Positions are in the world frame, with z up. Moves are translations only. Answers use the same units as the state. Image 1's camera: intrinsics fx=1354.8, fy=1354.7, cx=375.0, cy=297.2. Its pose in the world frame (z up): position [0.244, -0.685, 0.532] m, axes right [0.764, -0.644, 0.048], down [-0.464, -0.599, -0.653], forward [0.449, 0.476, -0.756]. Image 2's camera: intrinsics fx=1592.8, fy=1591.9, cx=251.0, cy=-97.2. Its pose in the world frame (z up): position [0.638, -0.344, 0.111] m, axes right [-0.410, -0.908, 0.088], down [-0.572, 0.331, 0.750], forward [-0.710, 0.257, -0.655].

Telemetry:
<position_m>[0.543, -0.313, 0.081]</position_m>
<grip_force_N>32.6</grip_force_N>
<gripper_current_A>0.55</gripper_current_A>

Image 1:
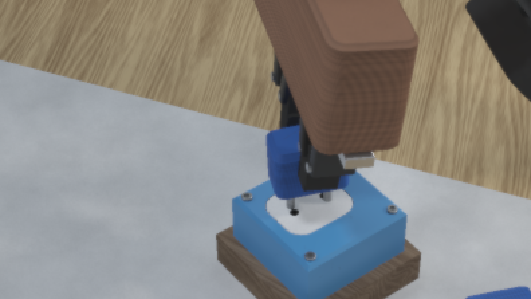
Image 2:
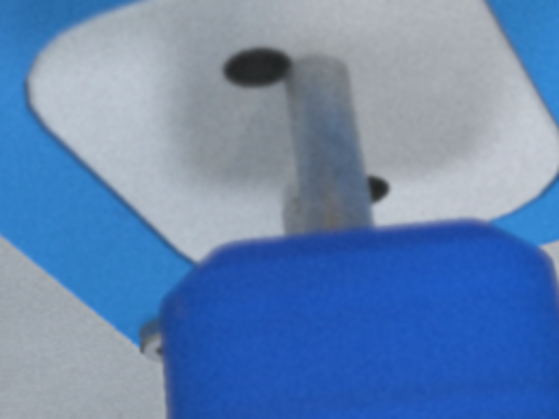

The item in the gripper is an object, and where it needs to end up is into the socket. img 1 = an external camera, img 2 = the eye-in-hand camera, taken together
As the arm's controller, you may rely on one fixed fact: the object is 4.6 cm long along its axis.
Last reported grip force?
32.6 N
